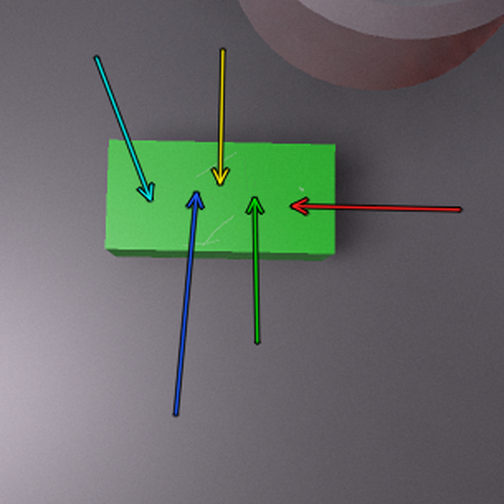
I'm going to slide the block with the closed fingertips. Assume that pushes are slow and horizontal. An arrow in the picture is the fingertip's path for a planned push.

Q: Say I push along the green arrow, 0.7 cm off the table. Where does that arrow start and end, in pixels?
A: From (257, 342) to (254, 198)

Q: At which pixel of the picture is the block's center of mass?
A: (220, 203)

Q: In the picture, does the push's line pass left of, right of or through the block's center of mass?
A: Right of it

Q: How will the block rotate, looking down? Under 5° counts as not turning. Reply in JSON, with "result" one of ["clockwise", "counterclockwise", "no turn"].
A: {"result": "counterclockwise"}
